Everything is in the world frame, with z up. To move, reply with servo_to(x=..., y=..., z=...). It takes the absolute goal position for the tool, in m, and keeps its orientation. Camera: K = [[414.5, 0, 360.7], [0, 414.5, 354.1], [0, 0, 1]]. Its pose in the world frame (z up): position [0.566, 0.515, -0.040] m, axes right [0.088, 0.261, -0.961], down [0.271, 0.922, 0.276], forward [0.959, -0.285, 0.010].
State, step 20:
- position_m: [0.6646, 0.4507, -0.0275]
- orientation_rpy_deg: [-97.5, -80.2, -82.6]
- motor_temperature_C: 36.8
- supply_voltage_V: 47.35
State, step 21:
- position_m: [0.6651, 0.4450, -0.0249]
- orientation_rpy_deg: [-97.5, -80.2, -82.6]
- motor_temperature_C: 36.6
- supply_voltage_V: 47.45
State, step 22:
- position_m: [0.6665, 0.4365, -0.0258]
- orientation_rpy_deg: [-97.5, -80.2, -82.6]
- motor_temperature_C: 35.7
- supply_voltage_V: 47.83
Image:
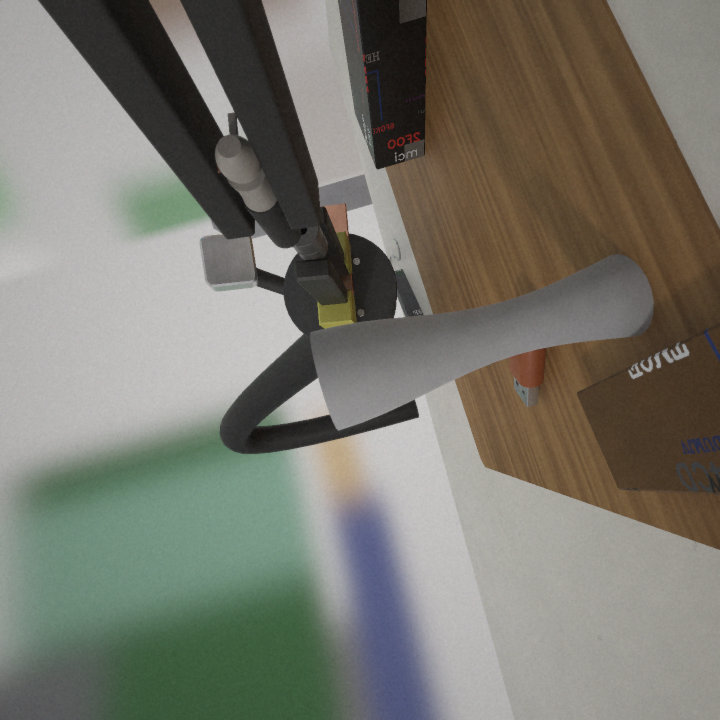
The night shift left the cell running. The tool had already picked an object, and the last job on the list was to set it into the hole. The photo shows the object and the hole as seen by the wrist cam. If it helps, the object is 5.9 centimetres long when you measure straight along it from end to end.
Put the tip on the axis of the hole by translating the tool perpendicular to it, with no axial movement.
servo_to(x=0.6643, y=0.4274, z=-0.0286)
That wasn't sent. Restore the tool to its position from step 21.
servo_to(x=0.6651, y=0.4450, z=-0.0249)
